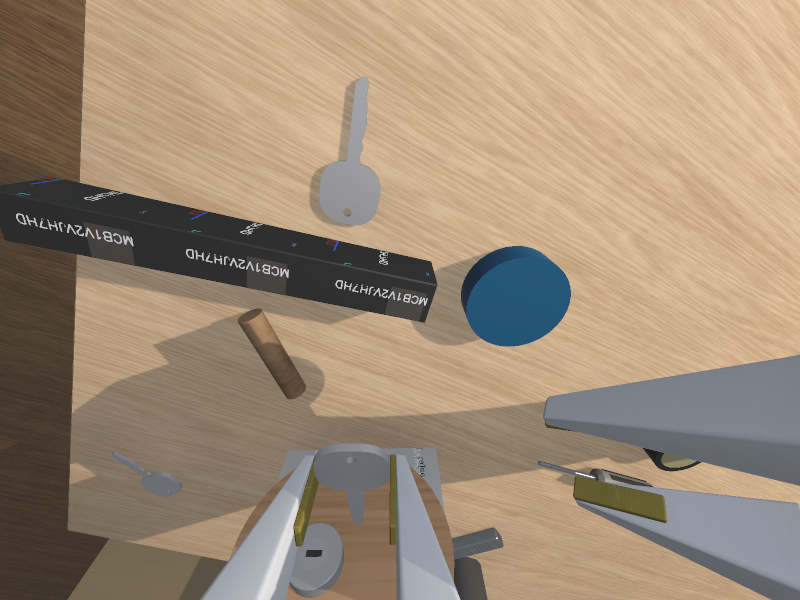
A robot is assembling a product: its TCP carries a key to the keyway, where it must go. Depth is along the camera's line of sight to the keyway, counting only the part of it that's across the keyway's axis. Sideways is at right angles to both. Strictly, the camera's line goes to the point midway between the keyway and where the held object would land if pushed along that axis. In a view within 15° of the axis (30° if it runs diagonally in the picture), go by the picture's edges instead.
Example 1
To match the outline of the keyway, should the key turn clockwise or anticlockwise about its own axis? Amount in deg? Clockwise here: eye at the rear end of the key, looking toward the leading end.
0°
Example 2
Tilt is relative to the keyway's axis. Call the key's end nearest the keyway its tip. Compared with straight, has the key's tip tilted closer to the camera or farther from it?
Farther from the camera.
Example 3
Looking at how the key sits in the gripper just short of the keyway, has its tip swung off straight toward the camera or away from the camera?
Its tip has swung 5° away from the camera.
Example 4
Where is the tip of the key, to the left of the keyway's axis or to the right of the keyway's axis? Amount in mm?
Right, 22 mm
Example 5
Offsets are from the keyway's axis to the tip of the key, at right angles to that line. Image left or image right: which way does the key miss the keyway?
Image right
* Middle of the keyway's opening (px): (313, 553)
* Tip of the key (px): (359, 521)
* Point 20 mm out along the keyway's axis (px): (307, 531)
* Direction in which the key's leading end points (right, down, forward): [-0.02, 0.83, 0.56]
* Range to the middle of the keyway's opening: 19.1 cm
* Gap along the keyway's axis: 16 mm
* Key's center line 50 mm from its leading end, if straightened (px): (350, 451)
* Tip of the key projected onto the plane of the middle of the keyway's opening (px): (361, 538)
